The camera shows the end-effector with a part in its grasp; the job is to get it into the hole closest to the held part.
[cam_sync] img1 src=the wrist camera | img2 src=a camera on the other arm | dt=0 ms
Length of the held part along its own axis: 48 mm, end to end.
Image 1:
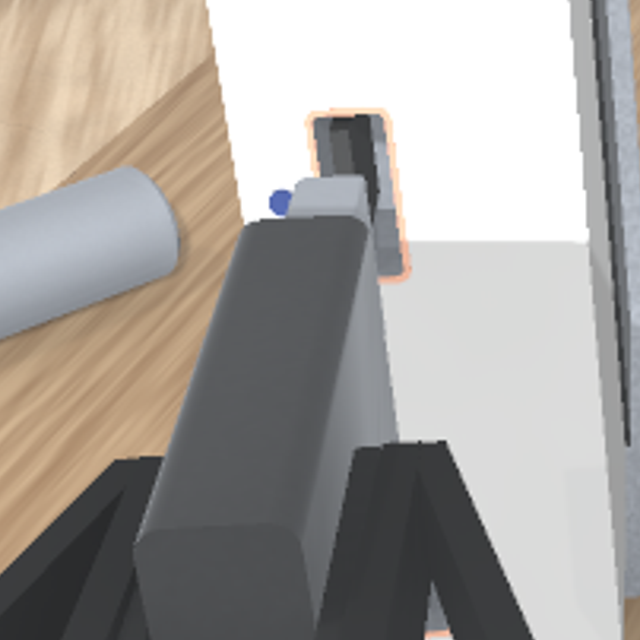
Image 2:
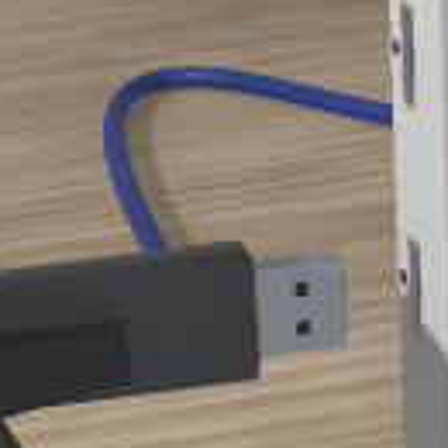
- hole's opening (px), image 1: (358,197)
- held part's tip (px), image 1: (342,257)
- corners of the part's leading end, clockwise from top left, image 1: (295,177), (364,173), (386,335), (320,339)
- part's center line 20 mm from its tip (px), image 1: (307,403)
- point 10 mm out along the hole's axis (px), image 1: (343,258)
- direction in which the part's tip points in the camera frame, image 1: [-0.06, -0.51, 0.86]
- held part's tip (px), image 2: (341,297)
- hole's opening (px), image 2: (415,288)
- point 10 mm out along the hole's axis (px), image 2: (340,298)
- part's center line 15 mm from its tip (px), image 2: (228,312)
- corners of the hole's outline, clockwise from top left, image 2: (408,237), (419,248), (421,340), (411,327)
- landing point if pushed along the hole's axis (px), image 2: (415,288)
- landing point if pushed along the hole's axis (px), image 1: (357,197)
